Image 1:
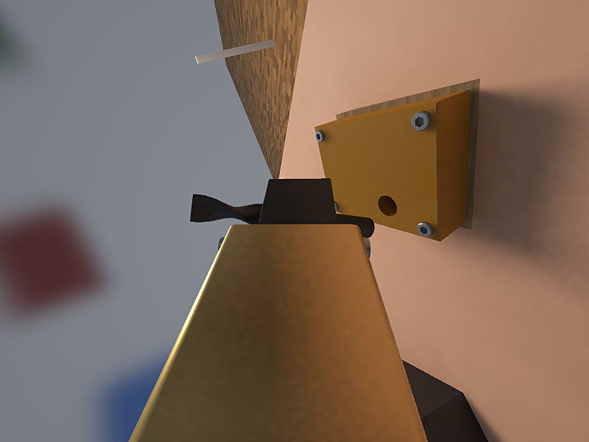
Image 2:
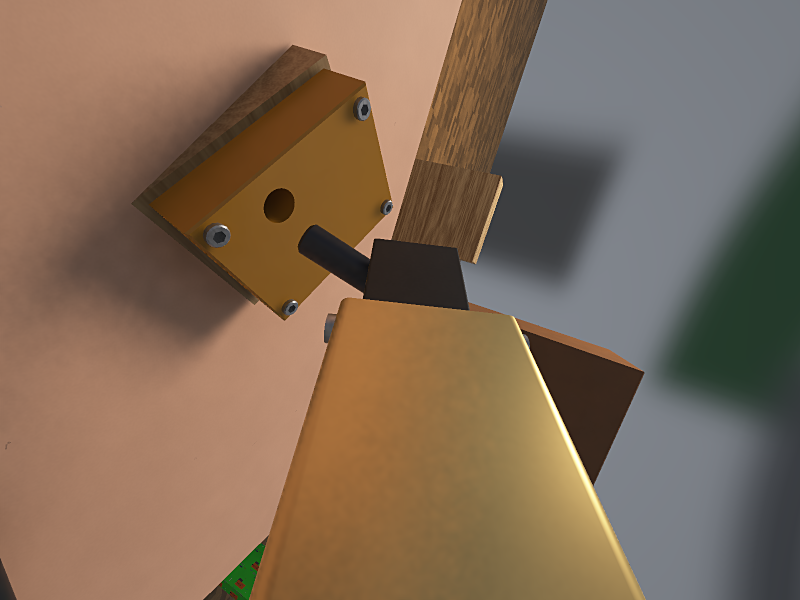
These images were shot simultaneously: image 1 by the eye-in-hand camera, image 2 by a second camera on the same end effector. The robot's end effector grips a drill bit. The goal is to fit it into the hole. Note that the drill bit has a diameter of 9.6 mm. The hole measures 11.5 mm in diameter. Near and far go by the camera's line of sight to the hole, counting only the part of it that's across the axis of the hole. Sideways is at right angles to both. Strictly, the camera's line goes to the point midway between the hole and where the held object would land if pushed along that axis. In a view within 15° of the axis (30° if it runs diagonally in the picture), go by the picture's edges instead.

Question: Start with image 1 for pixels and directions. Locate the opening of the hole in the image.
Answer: (387,206)

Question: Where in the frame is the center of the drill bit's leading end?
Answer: (368,228)

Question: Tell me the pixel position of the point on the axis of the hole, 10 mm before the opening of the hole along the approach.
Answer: (373,213)

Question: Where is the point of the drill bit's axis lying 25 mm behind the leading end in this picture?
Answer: (321,222)

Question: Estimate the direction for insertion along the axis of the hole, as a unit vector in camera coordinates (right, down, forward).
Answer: [0.83, -0.42, 0.38]

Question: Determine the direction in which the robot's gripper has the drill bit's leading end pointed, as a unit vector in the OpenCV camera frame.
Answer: [0.92, 0.10, 0.39]

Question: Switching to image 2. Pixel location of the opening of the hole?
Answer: (279,206)

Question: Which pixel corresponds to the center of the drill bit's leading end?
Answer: (305,236)

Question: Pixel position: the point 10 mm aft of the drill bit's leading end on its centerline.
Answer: (335,256)

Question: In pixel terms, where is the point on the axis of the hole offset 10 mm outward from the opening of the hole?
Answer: (300,218)

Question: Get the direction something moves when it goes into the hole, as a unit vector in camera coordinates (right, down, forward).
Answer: [-0.77, -0.50, 0.38]

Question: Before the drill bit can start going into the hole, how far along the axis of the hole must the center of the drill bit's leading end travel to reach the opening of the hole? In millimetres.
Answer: 19.0 mm

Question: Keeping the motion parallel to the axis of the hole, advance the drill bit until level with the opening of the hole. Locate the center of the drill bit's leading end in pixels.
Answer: (264,211)

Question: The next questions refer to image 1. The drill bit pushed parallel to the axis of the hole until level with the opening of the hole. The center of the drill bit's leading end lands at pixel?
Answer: (395,211)

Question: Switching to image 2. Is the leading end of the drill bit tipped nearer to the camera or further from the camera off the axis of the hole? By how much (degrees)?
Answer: 30 deg nearer

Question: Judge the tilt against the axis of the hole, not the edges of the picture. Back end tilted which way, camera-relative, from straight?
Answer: Away from the camera.

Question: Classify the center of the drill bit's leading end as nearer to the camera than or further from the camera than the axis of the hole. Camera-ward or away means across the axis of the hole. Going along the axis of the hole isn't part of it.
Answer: Nearer

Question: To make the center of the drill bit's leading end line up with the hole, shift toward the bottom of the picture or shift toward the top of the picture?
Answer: Up

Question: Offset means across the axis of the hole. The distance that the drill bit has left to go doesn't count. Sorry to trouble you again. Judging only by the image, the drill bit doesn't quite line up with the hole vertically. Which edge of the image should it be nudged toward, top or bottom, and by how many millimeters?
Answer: Top, 3.8 mm

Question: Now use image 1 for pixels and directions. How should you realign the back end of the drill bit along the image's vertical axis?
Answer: Tilt it down
